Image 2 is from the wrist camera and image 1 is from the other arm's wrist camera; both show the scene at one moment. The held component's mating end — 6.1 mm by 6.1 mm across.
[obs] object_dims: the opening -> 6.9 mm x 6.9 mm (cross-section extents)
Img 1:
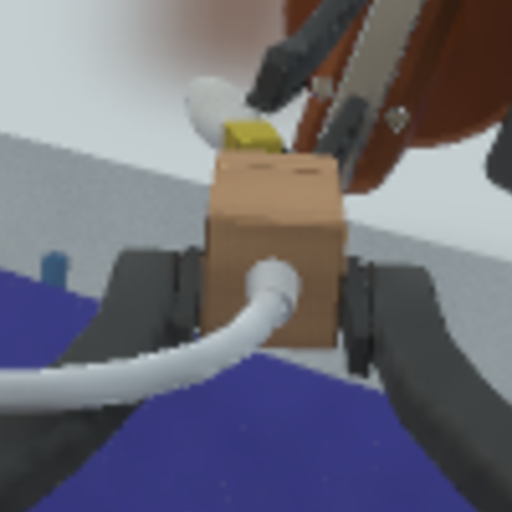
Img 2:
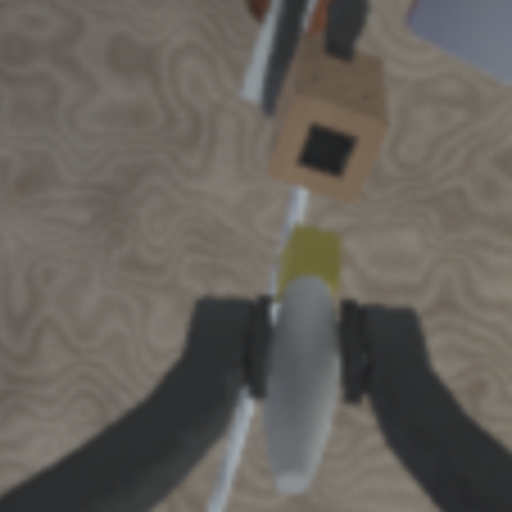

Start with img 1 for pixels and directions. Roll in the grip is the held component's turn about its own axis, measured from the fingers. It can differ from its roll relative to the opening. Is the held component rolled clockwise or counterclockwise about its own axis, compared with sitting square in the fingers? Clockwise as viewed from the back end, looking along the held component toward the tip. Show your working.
Across its tip, its midline runs from [237, 163] to [282, 162]
Square in the fingers, that would run from [238, 157] to [281, 168]
So it's rolled about 15° clockwise
Final answer: Clockwise
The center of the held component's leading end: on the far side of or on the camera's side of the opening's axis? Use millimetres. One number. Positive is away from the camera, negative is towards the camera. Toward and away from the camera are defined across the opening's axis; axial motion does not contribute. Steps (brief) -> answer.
Img 1: tip at [260, 163], opening at [272, 210]
Img 2: tip at [310, 243], opening at [326, 150]
Let g be the gap along the axis, d the offset away from img 1's camera, and s the offset to the right in img 1
s ≈ -1.7 mm
In img 1 it looks 6.2 mm out along the axis: 0.3 g - 0.95 d - 0.02 s = 6.2
In img 2 it looks 11.4 mm out along the axis: 0.43 g - 0.31 d - 0.84 s = 11.4
Solving: g = 24.0 mm, d = 1.1 mm
Final answer: +1.1
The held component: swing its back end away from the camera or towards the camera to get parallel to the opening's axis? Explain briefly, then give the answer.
Tip at [260, 163]
30 mm back along its center line: [208, 95]
If it were straight, that would be at [262, 110]
The difference has a component of 15.6 px towards the camera
At about 6.52 px/mm, that's 15.6 / 6.52 = 2.4 mm
Its back end leans asin(2.4 / 30) = 5° that way, so its tip points away from the camera
Final answer: Away
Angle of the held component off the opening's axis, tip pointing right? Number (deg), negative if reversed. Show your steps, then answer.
Tip at [260, 163]
30 mm back along its center line: [208, 95]
If it were straight, that would be at [262, 110]
The difference has a component of 53.4 px left
At about 6.66 px/mm, that's 53.4 / 6.66 = 8.0 mm
Its back end leans asin(8.0 / 30) = 15° that way, so its tip points right
Final answer: +15
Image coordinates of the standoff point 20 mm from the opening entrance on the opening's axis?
[273, 163]
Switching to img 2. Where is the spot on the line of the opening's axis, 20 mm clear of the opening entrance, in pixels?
[323, 221]
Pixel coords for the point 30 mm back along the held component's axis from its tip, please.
[295, 448]
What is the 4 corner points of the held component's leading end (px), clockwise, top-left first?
[294, 220], [342, 233], [326, 265], [279, 253]
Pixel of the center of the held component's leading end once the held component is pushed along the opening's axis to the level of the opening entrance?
[315, 158]
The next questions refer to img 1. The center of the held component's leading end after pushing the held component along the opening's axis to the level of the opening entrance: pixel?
[257, 218]
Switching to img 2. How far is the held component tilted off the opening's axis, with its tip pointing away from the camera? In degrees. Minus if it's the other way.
-16
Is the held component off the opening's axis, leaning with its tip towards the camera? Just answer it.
Yes
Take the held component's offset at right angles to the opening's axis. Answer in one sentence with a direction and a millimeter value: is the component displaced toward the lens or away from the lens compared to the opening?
It is displaced 1.3 mm away from the lens.
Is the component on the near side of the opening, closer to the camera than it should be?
No
